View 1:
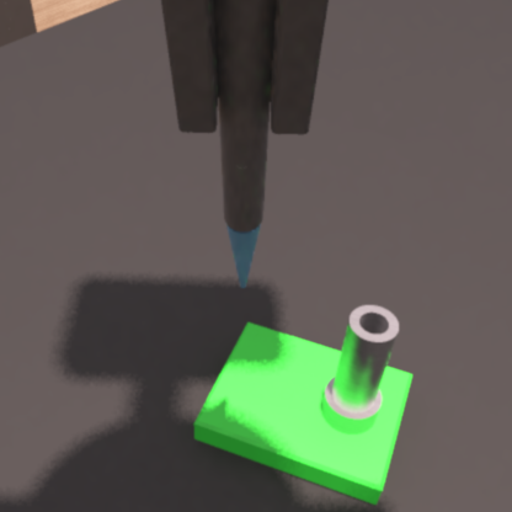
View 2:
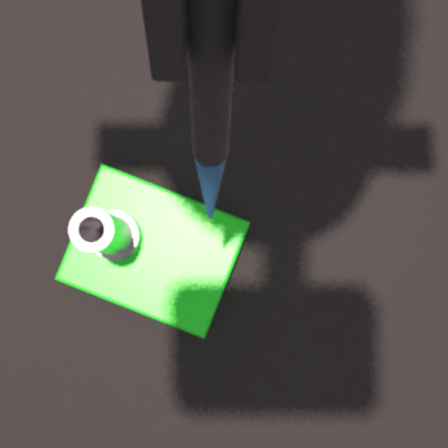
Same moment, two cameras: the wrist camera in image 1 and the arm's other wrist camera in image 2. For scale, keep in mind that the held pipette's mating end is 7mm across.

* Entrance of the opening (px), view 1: x=374, y=323
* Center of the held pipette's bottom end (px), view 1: x=243, y=285
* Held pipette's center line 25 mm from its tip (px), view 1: x=243, y=232
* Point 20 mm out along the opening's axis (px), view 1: x=390, y=266
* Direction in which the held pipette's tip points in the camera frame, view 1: [-0.03, 0.38, 0.92]
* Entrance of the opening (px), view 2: x=91, y=229
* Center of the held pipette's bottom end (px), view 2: x=210, y=215
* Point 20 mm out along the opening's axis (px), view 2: x=72, y=224
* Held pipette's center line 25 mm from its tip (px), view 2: x=210, y=166
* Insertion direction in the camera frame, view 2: [0.01, 0.03, 1.00]
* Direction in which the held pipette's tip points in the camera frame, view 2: [-0.03, 0.38, 0.92]
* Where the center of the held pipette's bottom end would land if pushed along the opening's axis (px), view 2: x=211, y=220
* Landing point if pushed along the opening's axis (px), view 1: x=240, y=327
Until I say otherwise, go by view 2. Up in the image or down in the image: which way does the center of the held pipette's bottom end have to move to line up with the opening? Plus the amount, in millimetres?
Down, 3 mm
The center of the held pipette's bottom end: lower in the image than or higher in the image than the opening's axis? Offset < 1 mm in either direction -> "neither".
Higher
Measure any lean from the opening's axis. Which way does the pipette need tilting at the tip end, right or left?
Right
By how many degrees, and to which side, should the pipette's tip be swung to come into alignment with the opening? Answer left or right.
2 degrees, right
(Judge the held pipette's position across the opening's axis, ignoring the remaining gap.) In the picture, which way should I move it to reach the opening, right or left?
left
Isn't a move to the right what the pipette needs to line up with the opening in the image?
No
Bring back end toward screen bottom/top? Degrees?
Toward screen bottom, 21°
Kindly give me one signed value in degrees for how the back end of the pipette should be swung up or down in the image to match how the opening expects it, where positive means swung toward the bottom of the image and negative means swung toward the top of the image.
+21°
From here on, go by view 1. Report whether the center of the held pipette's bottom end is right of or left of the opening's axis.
Left
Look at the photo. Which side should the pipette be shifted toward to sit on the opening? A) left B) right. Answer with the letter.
B
